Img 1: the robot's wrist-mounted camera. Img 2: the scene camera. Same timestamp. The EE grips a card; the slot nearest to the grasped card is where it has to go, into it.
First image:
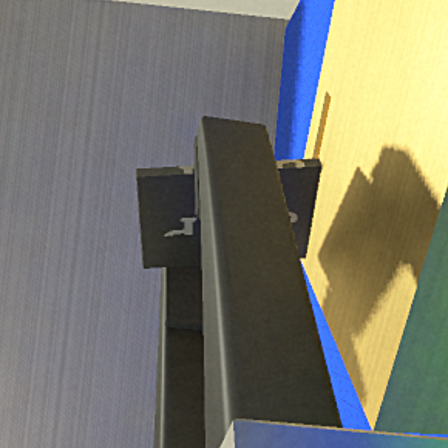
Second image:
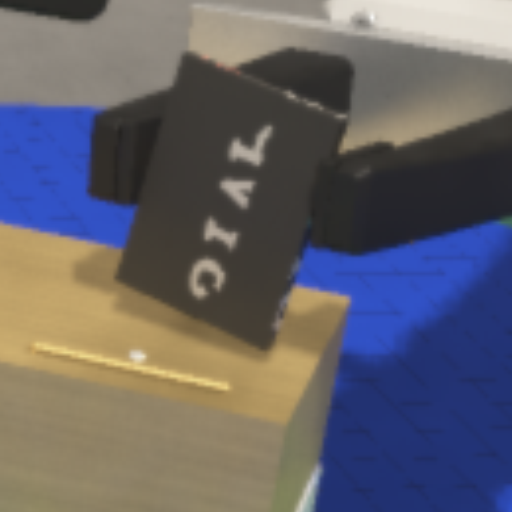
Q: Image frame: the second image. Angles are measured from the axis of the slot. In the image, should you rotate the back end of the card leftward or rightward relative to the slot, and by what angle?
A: Leftward, 8°
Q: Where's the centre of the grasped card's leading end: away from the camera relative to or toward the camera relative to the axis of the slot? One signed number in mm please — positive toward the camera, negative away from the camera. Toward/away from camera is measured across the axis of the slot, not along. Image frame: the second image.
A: -15.7
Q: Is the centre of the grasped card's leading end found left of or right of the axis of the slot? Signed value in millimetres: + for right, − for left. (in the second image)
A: +7.0
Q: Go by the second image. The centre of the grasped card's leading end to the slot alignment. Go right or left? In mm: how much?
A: left, 7.0 mm
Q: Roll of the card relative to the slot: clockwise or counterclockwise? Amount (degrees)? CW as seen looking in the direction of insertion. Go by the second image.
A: clockwise, 18°
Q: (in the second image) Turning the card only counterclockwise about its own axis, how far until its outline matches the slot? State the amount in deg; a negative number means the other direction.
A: +18
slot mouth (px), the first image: (315,156)
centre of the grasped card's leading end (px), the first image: (312,211)
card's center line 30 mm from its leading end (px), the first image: (150,221)
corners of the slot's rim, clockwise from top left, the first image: (326,93), (330,98), (305,215), (302,208)
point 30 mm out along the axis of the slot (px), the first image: (168,145)
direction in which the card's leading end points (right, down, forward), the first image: [1.00, -0.06, 0.03]
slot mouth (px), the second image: (128,368)
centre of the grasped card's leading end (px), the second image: (191,314)
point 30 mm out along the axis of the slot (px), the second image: (164,134)
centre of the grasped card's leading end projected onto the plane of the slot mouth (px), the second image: (187,340)
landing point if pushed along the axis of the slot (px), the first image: (332,212)
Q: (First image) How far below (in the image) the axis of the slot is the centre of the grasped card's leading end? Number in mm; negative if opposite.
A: +10.6
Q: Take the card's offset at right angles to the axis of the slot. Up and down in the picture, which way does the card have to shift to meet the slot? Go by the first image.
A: Up
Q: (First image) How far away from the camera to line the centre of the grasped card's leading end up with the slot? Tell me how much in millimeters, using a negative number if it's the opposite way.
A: +13.6
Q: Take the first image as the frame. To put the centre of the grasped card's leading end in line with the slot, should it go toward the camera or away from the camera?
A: away
